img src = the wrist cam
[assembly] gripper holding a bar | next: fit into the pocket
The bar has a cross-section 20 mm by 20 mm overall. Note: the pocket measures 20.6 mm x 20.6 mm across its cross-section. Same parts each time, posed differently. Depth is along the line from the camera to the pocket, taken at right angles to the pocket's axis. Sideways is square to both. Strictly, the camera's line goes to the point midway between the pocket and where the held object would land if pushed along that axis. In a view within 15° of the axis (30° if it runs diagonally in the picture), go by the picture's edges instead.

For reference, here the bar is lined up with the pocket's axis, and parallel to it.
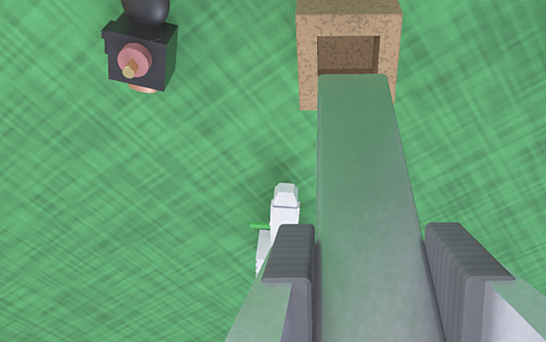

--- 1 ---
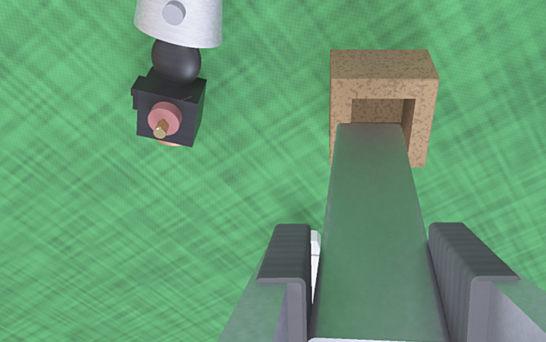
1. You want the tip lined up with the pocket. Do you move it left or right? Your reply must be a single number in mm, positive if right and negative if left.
5.7

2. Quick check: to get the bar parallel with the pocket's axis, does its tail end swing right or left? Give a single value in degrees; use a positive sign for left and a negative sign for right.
-2

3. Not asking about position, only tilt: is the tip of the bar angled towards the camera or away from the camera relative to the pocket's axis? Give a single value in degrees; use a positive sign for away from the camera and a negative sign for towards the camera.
14

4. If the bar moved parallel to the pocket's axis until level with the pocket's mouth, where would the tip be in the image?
(364, 130)

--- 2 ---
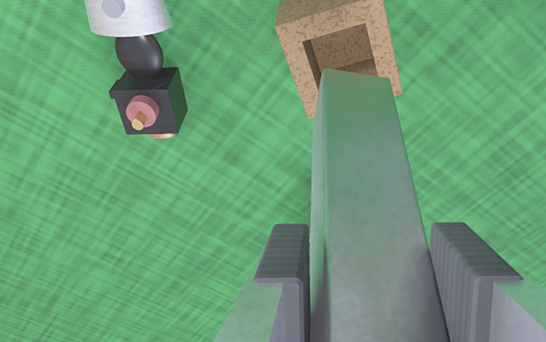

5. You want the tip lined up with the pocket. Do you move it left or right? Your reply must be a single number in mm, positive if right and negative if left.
-1.6

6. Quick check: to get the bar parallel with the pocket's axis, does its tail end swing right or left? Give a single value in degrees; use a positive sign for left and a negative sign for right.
0

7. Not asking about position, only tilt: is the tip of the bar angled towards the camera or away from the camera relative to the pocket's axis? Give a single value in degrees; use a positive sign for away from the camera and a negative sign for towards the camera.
-1

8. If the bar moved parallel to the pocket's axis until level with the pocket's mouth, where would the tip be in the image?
(347, 72)

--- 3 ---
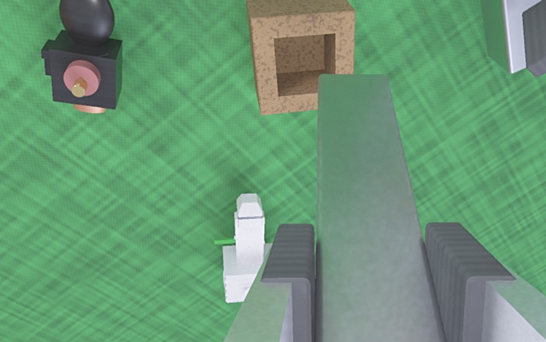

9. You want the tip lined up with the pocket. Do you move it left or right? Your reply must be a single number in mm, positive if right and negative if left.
-7.6

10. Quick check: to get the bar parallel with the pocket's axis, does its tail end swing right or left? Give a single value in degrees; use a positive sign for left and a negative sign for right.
-11

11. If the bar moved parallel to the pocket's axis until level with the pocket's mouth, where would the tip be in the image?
(330, 65)

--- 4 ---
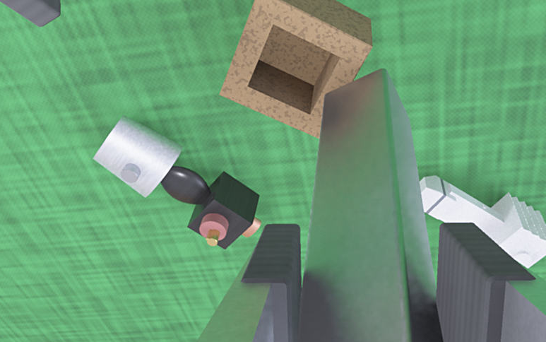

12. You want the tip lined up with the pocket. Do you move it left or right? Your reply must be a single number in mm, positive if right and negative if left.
-22.9

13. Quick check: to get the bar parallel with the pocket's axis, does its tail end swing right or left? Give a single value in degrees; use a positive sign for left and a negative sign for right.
0

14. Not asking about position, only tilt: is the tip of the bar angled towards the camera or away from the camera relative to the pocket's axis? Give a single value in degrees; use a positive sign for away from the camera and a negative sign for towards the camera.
0

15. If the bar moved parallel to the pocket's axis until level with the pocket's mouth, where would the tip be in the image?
(367, 104)

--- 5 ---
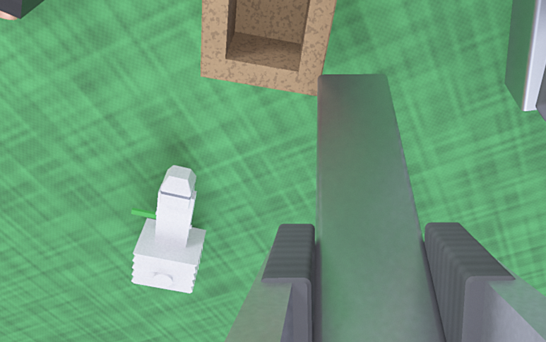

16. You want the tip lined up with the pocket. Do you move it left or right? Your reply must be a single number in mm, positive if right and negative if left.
-24.8

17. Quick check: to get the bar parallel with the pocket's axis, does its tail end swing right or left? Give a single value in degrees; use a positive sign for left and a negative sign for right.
0

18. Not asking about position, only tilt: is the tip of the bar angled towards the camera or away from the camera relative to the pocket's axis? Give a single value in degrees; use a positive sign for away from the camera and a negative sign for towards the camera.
0

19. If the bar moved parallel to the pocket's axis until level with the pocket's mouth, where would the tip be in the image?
(351, 105)

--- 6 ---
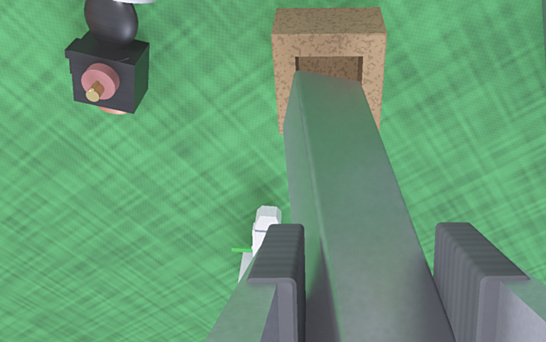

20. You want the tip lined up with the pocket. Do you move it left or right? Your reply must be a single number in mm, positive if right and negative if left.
2.5

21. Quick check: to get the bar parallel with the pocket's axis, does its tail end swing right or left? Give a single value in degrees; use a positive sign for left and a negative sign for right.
6

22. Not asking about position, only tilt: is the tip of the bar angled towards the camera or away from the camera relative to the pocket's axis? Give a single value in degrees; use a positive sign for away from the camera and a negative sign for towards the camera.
0

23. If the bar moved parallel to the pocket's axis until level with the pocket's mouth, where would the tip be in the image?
(321, 87)

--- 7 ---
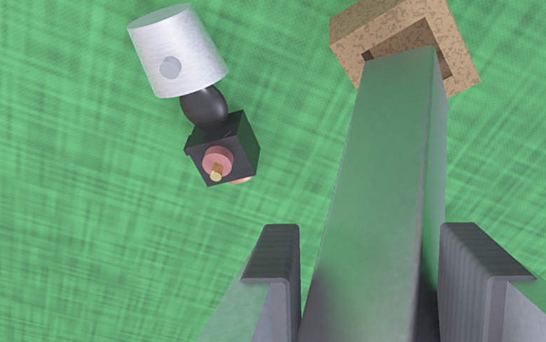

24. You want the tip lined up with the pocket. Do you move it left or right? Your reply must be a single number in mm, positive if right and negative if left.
1.8

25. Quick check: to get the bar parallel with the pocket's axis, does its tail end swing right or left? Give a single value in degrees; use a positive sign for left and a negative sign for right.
-12

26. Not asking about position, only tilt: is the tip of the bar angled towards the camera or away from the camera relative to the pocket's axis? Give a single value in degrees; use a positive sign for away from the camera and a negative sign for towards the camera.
-3

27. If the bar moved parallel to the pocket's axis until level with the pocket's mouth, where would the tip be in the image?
(402, 68)
